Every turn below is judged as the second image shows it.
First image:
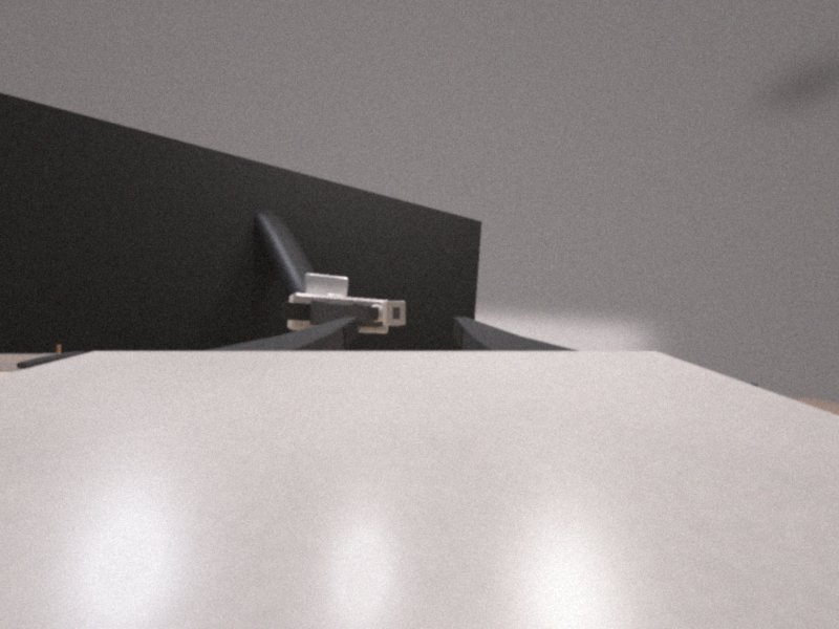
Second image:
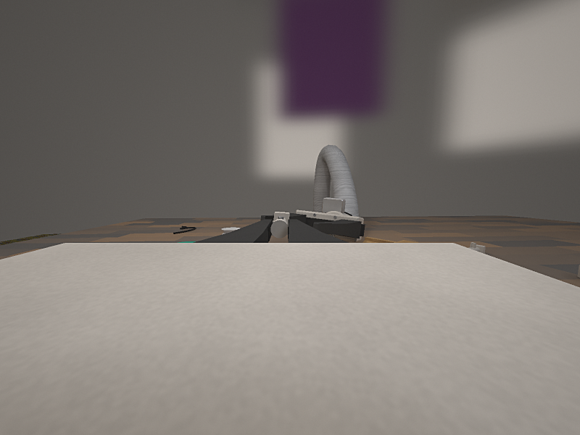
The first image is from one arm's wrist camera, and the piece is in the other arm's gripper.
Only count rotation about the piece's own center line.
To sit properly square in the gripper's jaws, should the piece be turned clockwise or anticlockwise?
anticlockwise
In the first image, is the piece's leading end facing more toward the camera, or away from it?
toward
